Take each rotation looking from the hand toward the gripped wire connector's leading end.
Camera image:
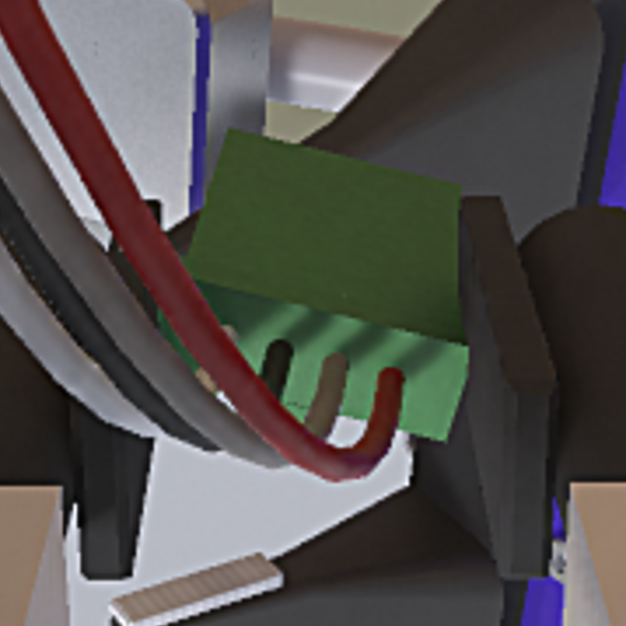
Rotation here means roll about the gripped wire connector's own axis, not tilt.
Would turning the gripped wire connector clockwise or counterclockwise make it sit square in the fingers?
counterclockwise
